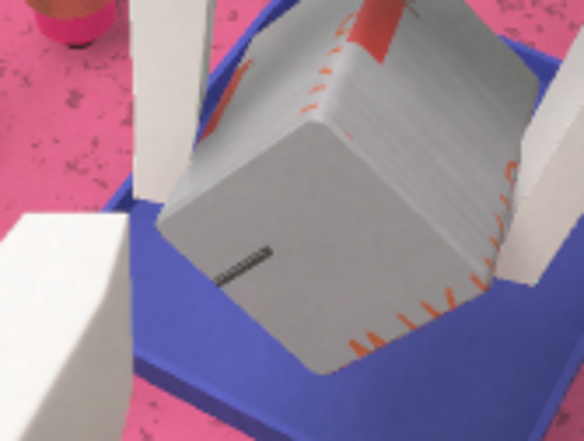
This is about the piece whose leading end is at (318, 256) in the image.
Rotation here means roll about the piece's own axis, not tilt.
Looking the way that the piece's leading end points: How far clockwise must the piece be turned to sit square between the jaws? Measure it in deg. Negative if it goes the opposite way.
31
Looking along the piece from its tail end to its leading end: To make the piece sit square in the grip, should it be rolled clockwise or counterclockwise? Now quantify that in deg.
clockwise, 31°
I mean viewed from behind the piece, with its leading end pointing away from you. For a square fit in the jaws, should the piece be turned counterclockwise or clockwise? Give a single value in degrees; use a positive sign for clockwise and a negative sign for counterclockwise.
31
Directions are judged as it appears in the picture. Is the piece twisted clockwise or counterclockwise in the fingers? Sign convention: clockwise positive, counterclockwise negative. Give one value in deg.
31
